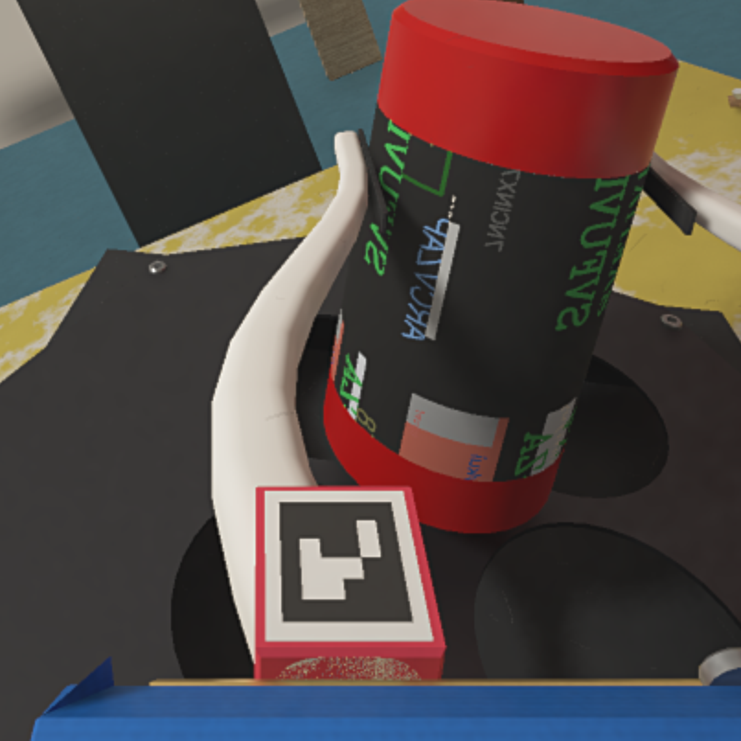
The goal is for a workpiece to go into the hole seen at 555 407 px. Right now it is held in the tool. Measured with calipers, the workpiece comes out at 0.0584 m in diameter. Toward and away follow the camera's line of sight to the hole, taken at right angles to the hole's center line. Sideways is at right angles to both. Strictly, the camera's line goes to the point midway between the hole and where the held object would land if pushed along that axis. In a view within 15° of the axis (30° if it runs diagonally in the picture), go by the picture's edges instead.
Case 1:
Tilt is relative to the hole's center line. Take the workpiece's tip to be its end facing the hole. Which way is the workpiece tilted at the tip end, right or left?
Left

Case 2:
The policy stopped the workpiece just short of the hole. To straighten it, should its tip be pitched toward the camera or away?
Its tip should be pitched away from the camera.

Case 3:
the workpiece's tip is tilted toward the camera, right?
yes

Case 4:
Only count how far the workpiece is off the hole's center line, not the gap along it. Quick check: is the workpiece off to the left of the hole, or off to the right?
It's off to the left.

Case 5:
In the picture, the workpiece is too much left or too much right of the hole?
Too much left

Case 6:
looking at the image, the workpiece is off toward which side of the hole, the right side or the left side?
the left side

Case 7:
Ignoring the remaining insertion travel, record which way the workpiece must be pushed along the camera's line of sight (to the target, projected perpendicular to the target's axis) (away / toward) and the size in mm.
Away, 38.7 mm

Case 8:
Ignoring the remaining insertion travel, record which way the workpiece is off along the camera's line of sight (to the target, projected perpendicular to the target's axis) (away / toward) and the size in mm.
Toward, 38.7 mm

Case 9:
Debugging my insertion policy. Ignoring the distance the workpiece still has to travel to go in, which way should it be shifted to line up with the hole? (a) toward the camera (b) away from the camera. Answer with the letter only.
b
